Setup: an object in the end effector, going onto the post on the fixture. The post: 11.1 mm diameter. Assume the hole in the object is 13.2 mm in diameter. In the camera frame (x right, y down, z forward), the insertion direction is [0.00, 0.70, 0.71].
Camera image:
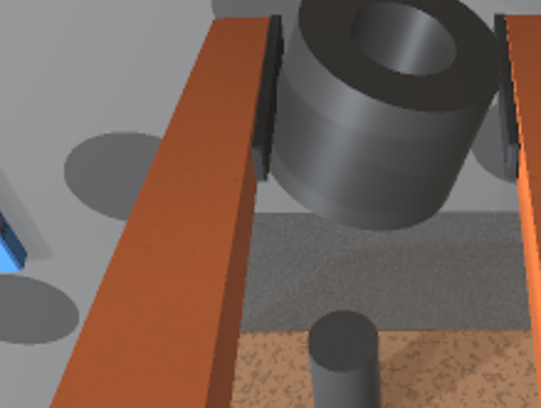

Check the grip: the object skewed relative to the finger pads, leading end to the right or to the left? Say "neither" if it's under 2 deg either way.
left

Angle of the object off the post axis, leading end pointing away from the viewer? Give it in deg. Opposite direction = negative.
-4
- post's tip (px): (343, 340)
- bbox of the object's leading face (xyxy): [260, 90, 451, 232]
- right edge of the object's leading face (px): (450, 171)
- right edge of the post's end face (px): (378, 337)
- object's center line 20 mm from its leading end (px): (402, 39)
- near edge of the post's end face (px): (344, 372)
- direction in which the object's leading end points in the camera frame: [-0.29, 0.73, 0.62]
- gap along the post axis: 43.1 mm
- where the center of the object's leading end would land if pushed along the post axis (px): (367, 340)
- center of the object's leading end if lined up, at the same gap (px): (328, 157)
